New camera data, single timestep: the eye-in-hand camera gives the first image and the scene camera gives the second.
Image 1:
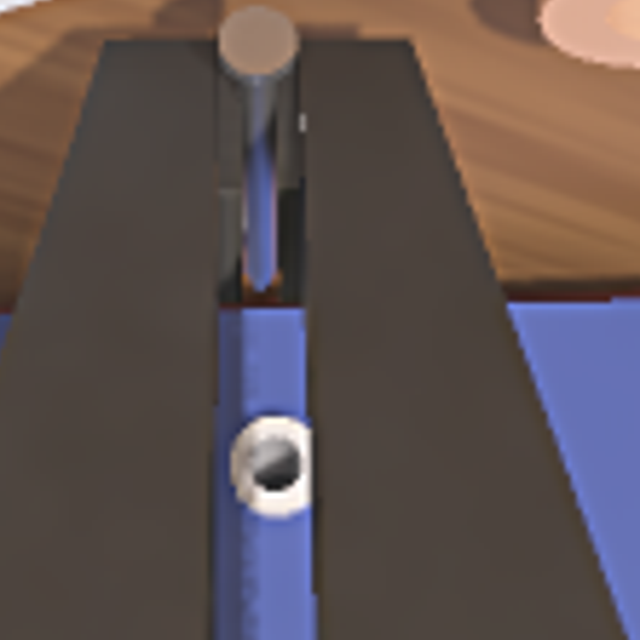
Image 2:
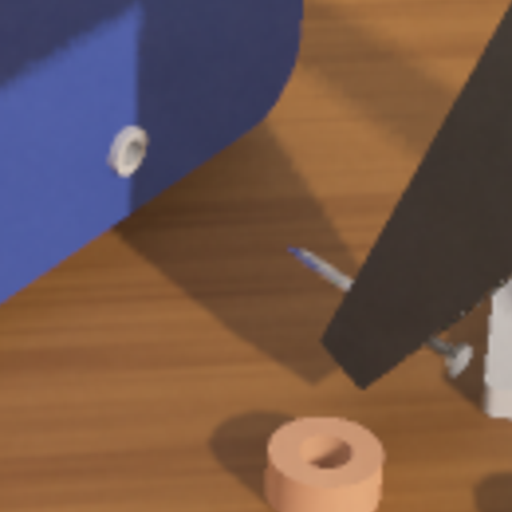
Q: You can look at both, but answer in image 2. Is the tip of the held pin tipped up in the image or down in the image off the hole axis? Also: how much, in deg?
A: Up, 8°

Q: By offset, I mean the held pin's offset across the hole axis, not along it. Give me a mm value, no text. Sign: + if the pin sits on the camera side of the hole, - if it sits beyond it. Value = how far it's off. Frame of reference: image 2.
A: -2

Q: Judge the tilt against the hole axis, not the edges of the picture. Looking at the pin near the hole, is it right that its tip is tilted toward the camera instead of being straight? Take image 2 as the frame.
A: Yes
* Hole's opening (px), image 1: [275, 463]
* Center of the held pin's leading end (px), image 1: [260, 290]
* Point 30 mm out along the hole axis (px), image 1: [258, 322]
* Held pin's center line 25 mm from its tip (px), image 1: [258, 78]
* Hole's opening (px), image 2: [132, 152]
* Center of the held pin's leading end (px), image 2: [289, 247]
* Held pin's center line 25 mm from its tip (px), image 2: [436, 345]
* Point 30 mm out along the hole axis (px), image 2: [311, 236]
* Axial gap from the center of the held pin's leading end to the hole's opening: 27 mm
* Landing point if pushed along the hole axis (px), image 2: [130, 172]
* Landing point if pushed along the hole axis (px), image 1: [275, 418]

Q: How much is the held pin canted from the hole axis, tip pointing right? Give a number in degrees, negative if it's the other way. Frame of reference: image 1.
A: -3

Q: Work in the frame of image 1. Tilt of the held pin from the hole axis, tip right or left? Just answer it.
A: Left

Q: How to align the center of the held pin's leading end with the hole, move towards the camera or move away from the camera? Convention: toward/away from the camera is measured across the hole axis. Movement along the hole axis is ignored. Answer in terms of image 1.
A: Towards

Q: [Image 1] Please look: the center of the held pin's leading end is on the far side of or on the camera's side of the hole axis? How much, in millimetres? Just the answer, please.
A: Far side, 3 mm

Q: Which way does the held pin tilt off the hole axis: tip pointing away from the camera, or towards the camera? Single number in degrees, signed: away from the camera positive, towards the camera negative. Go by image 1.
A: -8
